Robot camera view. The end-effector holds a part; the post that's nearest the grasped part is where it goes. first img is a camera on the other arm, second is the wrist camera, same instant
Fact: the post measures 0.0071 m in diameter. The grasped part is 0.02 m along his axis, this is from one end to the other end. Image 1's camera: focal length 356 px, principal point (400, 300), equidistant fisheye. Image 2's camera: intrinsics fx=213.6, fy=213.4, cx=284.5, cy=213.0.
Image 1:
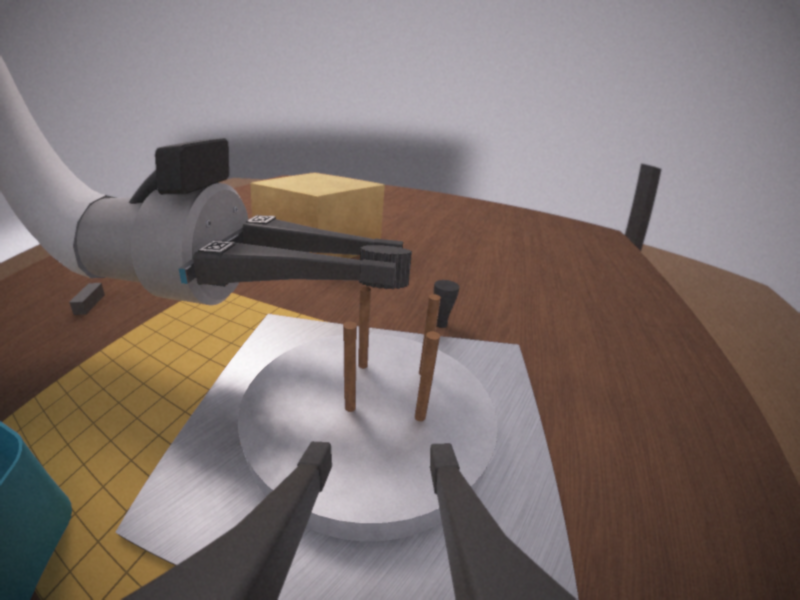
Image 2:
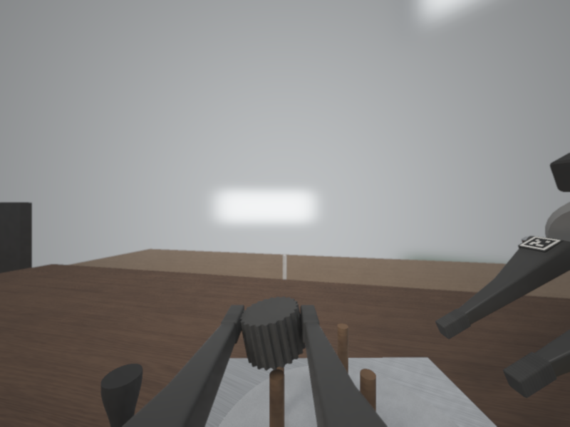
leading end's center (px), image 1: (383, 282)
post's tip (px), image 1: (365, 289)
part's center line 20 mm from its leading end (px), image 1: (386, 249)
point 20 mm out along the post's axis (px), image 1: (366, 258)
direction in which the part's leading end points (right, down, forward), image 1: [-0.09, 0.95, 0.29]
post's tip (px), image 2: (276, 374)
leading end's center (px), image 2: (276, 347)
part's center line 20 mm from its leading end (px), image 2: (269, 310)
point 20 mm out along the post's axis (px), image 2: (276, 331)
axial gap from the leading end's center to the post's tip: 5.7 mm
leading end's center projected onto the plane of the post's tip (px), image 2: (276, 358)
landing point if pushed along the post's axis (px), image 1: (383, 290)
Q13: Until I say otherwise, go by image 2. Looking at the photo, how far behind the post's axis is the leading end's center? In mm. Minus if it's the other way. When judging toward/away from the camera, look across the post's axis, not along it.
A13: 10.9
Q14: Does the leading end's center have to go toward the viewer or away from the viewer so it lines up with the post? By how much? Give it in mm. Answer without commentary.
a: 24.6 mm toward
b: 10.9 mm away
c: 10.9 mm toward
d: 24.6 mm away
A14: c
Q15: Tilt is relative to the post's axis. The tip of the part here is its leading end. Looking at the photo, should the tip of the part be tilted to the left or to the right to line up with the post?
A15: To the left.
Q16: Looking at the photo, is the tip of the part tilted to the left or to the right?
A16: To the right.
